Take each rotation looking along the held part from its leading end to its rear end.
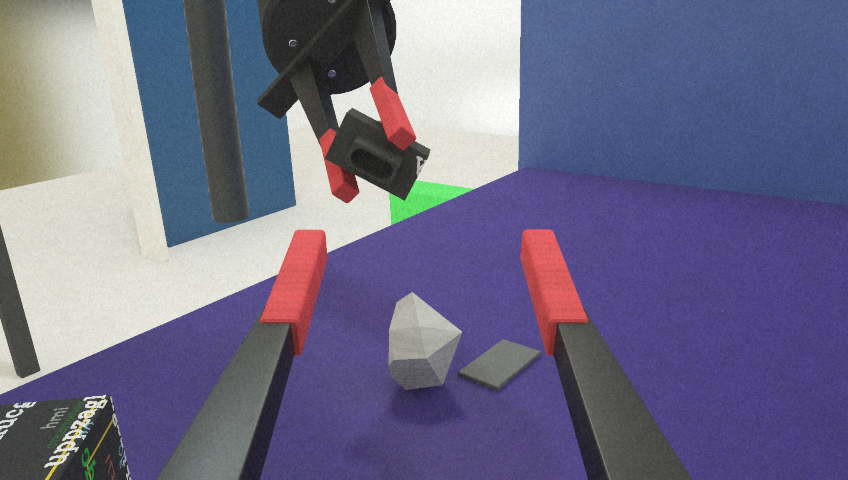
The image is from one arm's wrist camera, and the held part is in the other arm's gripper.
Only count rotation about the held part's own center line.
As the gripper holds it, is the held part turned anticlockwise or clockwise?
Anticlockwise

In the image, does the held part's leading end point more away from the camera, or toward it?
Toward
